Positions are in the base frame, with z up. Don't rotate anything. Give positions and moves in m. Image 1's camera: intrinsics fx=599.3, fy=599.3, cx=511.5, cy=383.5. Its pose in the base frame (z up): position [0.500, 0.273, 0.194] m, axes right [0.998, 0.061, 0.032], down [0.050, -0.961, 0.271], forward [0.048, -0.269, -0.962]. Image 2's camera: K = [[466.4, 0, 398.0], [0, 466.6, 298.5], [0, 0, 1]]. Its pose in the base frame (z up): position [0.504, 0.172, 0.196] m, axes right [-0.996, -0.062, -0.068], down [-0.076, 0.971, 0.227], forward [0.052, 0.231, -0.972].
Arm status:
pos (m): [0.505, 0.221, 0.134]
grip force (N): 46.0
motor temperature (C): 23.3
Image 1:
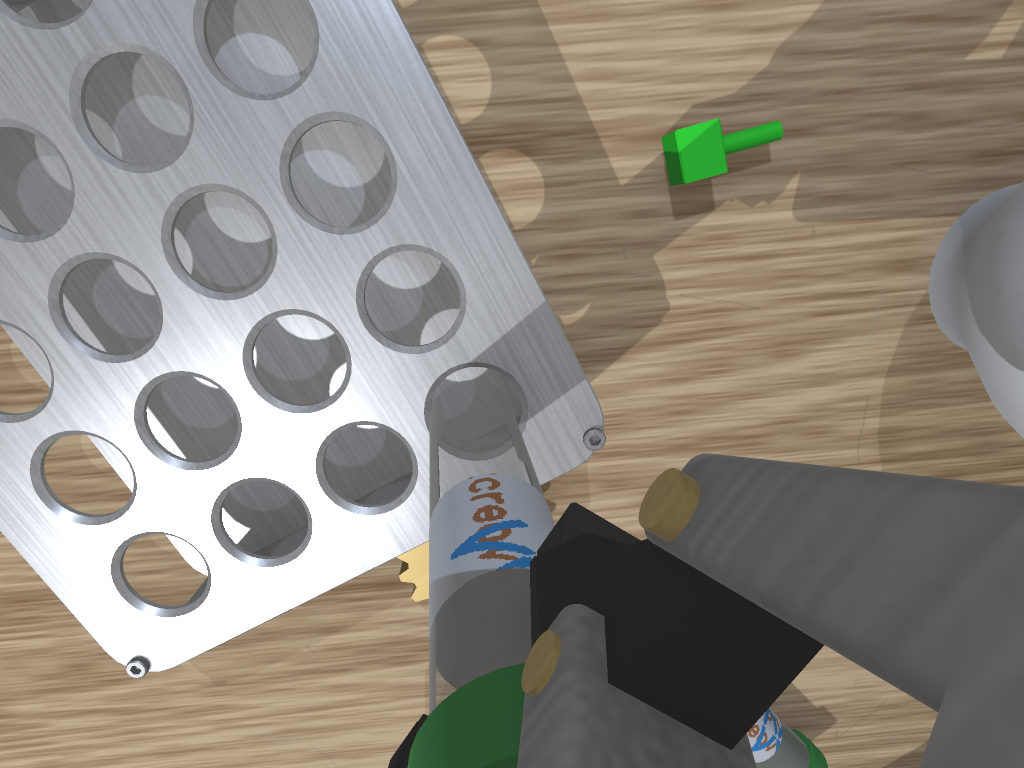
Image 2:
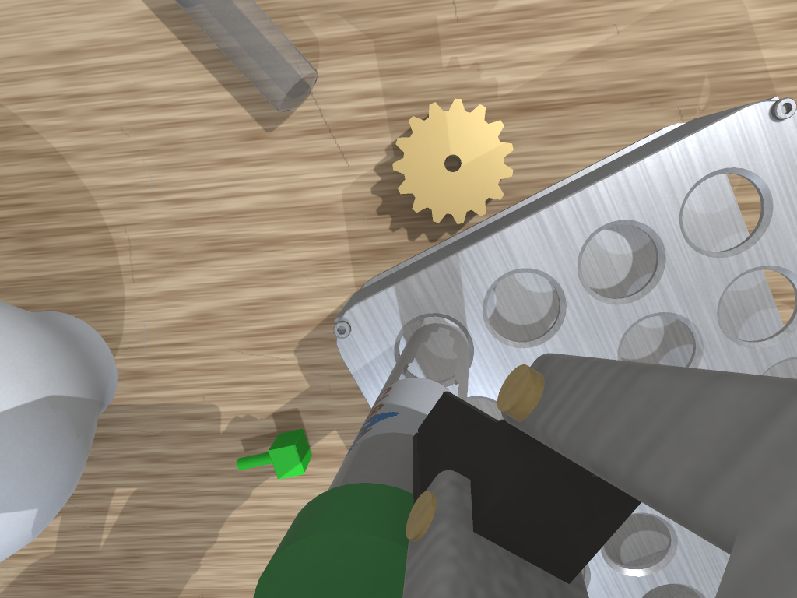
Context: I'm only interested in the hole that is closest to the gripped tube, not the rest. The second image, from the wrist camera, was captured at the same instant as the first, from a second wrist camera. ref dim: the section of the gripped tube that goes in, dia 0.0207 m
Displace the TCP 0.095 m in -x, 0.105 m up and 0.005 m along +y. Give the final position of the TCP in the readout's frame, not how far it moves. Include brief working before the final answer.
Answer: Now at [0.505, 0.221, 0.134]
Move by [-0.095, 0.005, 0.105]
x: 0.505 - 0.095 = 0.410
y: 0.221 + 0.005 = 0.226
z: 0.134 + 0.105 = 0.239
=> [0.410, 0.226, 0.239]
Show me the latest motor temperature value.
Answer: 23.3 C
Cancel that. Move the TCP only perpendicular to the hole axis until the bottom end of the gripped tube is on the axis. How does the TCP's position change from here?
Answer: [0.001, 0.000, 0.000]
